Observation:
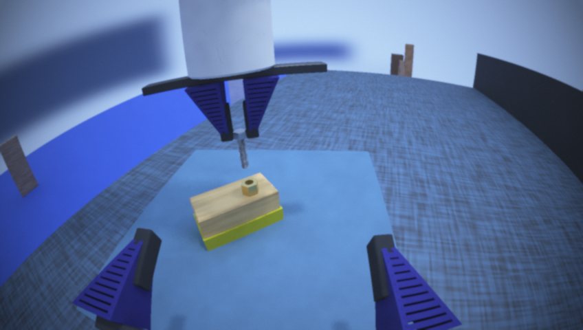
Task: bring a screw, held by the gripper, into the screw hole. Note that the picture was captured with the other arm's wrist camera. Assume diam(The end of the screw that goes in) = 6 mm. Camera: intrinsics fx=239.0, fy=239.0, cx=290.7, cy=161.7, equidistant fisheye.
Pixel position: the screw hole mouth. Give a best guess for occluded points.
[249, 182]
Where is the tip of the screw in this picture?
[245, 167]
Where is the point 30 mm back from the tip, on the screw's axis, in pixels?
[239, 131]
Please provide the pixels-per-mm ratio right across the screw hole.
1.2
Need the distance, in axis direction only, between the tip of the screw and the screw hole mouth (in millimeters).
21.6 mm
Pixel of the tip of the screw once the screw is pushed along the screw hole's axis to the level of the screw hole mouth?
[249, 189]
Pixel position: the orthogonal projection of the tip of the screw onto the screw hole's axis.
[245, 160]
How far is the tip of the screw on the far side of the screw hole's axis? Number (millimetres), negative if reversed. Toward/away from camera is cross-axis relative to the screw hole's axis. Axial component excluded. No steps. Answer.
-10.5
